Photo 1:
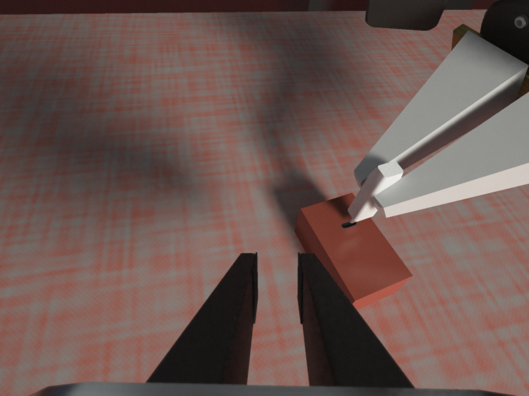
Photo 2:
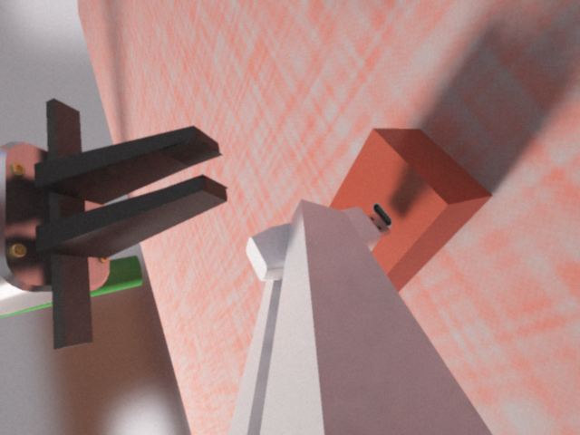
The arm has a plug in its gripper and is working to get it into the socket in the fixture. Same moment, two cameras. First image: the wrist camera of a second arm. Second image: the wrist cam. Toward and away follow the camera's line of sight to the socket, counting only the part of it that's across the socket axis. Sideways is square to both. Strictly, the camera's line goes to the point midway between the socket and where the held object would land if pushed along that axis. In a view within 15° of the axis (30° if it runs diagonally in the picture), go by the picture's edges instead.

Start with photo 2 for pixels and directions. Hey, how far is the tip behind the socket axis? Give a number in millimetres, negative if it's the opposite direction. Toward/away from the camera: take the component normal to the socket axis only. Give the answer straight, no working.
-1.7

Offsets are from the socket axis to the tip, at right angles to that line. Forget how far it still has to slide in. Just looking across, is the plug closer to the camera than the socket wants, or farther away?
closer

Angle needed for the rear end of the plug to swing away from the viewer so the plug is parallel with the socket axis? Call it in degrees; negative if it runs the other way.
-4

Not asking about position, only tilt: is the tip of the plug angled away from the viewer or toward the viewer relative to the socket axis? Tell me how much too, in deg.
4 deg toward

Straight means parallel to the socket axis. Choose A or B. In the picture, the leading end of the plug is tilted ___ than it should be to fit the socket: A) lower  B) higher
B

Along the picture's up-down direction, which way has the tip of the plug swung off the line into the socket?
Upward
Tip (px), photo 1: (355, 219)
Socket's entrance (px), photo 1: (349, 224)
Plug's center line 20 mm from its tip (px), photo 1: (370, 198)
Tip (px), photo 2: (382, 223)
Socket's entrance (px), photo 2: (382, 214)
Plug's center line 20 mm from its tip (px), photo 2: (329, 238)
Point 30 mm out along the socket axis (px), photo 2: (303, 230)
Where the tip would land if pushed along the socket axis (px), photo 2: (388, 222)
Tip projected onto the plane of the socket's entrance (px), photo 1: (354, 222)

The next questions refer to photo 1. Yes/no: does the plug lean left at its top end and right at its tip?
no

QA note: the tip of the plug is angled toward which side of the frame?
Left
